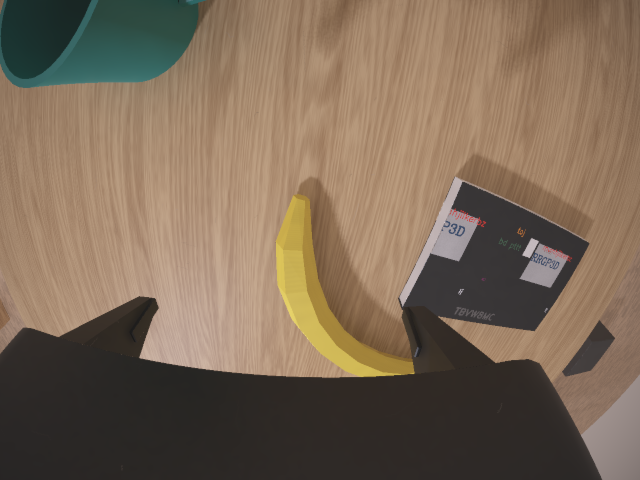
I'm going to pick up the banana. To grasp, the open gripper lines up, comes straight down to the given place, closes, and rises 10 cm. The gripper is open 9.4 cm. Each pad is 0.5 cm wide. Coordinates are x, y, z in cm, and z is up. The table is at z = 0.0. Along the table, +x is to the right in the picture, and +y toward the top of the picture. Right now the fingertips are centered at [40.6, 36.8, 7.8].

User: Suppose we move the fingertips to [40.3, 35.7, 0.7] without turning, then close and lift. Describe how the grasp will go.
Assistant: It's held firmly, and lifts cleanly.

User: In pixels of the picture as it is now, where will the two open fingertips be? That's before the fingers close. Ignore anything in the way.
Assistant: [210, 244] and [366, 247]

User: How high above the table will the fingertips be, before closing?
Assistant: 0.7 cm
